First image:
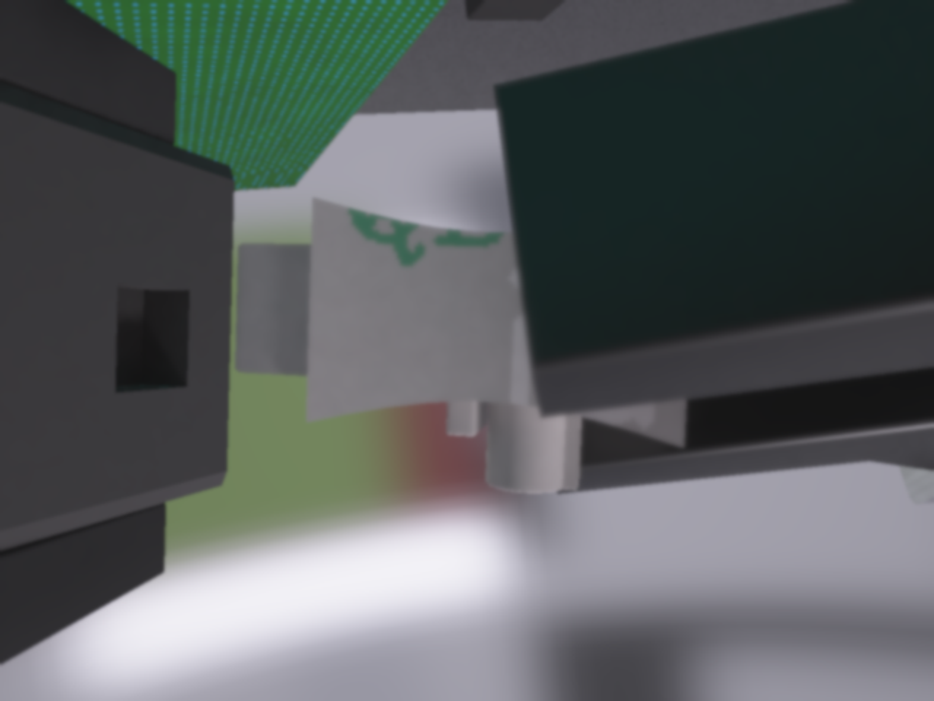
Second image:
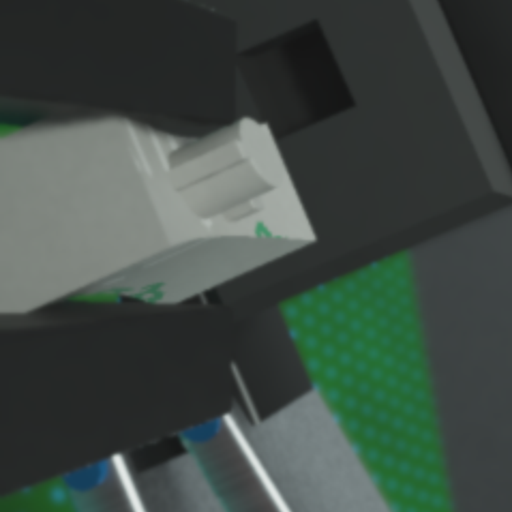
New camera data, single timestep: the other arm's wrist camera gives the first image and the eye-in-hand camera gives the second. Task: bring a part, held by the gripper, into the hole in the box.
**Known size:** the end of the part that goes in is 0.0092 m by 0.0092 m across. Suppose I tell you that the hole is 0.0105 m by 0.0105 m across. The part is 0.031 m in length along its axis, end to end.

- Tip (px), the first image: x=263, y=308
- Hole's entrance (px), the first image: x=154, y=338
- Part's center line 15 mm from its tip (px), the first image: x=454, y=316
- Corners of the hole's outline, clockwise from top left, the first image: x=117, y=282, x=189, y=290, x=187, y=387, x=115, y=393
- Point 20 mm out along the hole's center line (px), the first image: x=331, y=345
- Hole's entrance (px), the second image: x=294, y=80
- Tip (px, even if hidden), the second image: x=244, y=216
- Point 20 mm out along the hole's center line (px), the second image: x=217, y=79
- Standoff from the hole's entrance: 20.9 mm
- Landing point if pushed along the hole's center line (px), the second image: x=319, y=195
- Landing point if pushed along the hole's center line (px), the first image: x=51, y=303
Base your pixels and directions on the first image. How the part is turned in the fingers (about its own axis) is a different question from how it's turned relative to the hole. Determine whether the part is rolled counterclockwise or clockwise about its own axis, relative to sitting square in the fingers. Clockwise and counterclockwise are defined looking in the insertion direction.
Counterclockwise
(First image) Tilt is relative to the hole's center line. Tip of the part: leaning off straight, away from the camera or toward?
Toward
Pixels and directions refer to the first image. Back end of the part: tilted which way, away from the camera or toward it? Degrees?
Away from the camera, 7°
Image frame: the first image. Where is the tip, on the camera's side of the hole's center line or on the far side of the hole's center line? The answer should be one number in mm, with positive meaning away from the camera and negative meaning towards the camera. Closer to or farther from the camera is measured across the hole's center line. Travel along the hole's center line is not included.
-12.7
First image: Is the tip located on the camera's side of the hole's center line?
Yes
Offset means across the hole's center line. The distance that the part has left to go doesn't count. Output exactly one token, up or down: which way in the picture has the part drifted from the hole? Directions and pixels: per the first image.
up
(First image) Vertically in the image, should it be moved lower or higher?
Lower
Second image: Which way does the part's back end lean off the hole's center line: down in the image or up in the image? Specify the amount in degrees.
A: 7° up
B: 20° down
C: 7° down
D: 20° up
A
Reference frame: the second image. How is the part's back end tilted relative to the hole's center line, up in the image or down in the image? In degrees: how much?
Up, 7°
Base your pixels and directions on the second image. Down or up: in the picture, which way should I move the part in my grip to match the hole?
up
